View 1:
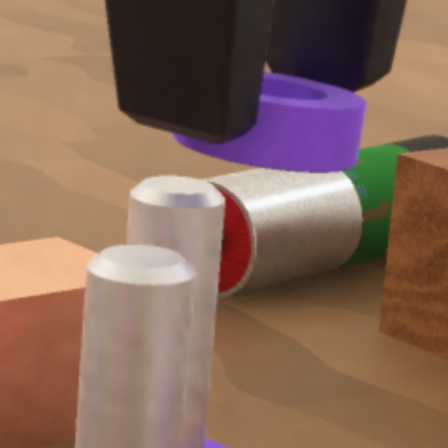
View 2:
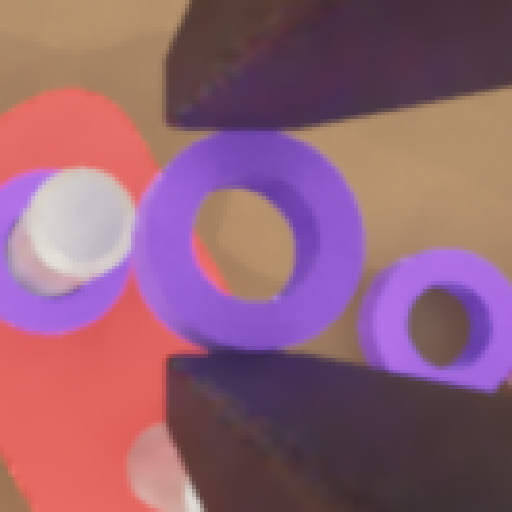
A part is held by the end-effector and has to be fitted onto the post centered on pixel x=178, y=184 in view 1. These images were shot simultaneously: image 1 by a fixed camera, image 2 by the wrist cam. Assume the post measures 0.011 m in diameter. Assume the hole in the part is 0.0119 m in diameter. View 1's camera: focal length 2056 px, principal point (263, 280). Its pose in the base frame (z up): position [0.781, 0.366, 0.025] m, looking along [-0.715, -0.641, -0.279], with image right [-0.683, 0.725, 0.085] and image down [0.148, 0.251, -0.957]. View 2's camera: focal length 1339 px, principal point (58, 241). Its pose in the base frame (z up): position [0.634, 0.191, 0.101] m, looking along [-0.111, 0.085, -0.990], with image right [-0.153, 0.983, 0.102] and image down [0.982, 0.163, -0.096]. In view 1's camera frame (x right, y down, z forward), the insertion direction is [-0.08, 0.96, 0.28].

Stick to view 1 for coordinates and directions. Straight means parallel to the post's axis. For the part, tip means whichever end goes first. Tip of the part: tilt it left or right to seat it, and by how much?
Right by 4°

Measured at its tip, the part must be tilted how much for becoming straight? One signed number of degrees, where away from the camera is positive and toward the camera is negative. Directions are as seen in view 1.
+2°

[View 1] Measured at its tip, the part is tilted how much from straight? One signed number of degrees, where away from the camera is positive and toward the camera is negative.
-2°

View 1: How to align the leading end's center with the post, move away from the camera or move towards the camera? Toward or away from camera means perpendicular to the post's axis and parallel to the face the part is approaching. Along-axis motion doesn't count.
Away

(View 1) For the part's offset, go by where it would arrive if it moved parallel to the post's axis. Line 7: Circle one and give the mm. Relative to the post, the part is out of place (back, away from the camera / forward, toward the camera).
Forward, toward the camera, 11 mm

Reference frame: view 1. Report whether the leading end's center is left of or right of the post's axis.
Right

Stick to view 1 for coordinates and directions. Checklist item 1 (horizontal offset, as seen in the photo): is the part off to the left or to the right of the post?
Right

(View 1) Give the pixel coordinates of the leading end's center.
(264, 150)

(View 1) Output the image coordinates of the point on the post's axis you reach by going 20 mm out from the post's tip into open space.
(191, 12)

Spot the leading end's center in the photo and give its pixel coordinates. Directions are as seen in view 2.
(235, 249)

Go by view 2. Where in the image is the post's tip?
(84, 220)

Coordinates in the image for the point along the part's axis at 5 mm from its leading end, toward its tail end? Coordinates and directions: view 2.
(249, 241)

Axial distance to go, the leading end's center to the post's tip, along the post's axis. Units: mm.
7 mm

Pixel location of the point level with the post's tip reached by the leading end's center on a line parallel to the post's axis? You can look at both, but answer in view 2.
(218, 255)

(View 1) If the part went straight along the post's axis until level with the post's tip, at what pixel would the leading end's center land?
(258, 214)

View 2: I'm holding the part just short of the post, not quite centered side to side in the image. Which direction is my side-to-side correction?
Leftward.

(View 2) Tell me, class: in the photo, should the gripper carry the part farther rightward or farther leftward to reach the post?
It should carry it farther leftward.
